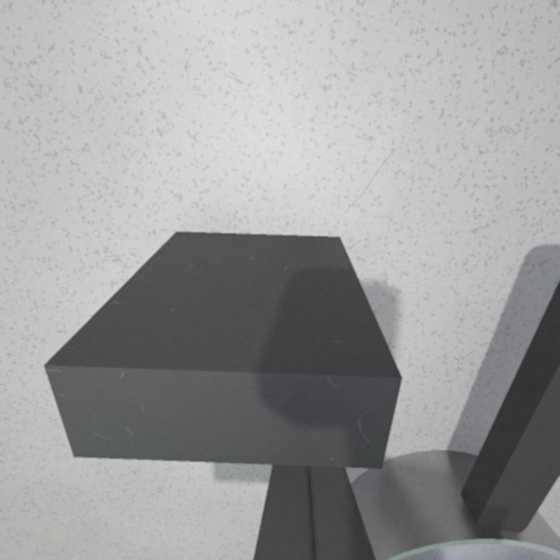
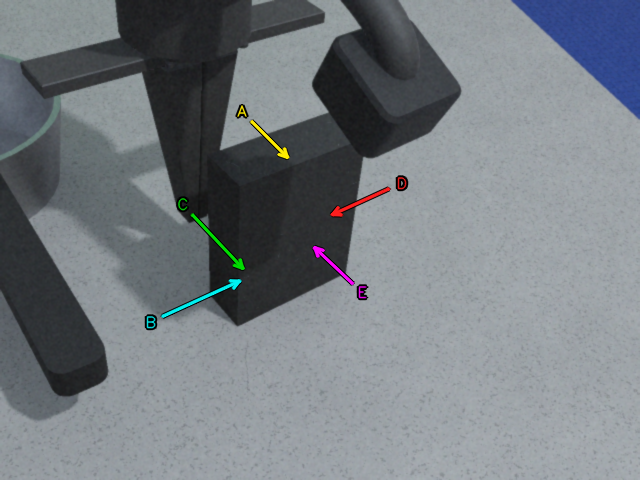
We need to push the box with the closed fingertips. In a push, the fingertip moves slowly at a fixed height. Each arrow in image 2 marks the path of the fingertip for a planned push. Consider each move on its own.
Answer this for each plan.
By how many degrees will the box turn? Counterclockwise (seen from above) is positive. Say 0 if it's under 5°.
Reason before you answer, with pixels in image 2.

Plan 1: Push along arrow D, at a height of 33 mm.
Center of mass: [283, 220]
Path: [388, 189] to [332, 214]
Looking along the push, its line passes 1 mm left of the center of mass.
That leaves almost no lever to turn it.
Answer: 0

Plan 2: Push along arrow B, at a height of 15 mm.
Center of mass: [283, 220]
Path: [162, 316] to [239, 281]
The line of the push goes through the center of mass.
That leaves almost no lever to turn it.
Answer: 0
